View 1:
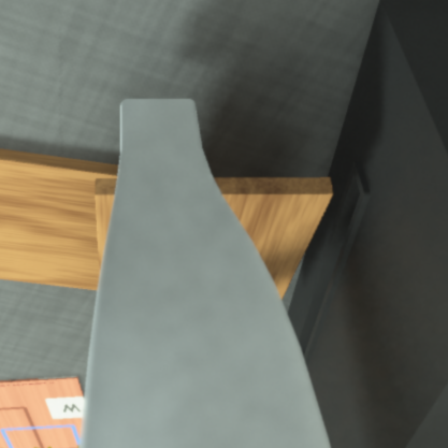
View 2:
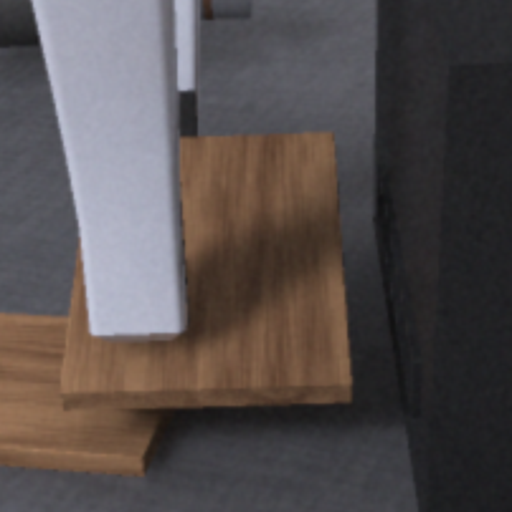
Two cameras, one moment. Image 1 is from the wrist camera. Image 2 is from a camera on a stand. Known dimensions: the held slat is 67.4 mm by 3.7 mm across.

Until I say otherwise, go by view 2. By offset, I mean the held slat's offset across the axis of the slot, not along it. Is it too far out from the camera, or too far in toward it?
Too far out from the camera, 7.7 mm.
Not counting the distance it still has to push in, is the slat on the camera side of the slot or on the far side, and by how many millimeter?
On the far side, 7.7 mm.
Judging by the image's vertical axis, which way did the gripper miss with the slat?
Up
